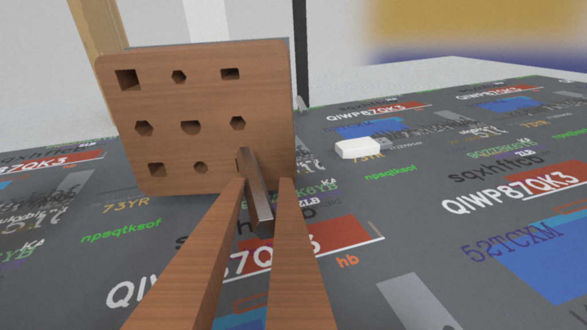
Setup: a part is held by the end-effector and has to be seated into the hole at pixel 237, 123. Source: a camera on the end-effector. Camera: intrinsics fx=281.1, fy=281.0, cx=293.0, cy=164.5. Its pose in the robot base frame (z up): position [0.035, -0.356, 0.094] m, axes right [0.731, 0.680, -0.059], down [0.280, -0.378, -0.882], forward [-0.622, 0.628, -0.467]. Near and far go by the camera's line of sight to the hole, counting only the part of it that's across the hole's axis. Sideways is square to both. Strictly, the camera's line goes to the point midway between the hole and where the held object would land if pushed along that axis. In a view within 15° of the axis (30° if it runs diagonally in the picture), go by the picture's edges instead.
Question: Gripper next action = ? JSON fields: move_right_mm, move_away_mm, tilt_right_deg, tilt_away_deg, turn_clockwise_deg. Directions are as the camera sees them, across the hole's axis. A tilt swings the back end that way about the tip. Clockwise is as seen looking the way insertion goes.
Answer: {"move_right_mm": -8.7, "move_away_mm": -8.1, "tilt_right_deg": -13, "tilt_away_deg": 9, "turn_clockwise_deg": -3}

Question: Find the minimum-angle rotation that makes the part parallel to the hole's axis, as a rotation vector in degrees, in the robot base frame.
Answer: [1, 1, -15]

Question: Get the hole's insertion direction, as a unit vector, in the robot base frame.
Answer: [-0.68, 0.73, 0.00]

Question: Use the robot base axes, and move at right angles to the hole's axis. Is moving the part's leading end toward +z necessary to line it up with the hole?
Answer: yes
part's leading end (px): (244, 153)
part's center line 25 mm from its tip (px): (251, 177)
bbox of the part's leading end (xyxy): [236, 146, 252, 160]
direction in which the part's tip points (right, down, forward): [-0.26, -0.41, 0.87]
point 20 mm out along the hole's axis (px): (229, 138)
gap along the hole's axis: 0.0115 m
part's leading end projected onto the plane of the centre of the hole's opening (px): (248, 143)
